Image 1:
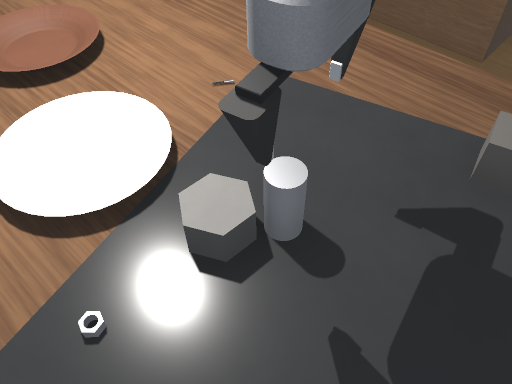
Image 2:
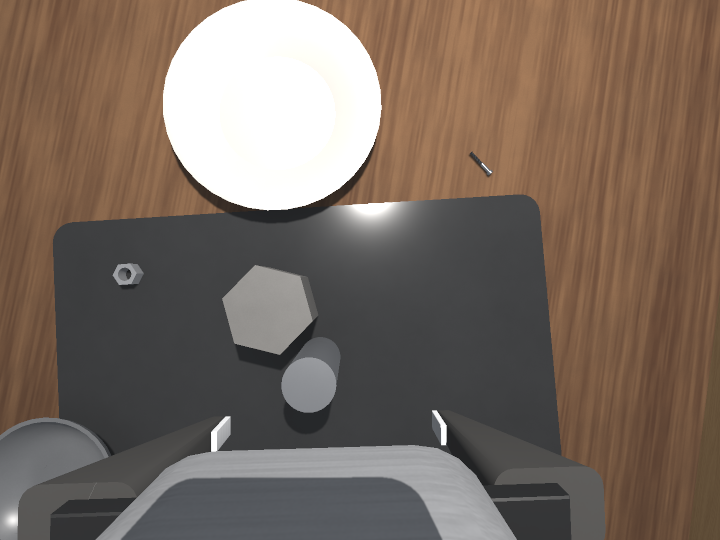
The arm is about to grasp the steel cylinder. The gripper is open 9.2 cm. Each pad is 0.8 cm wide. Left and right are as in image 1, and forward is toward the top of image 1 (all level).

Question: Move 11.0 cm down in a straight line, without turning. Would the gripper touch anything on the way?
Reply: Yes
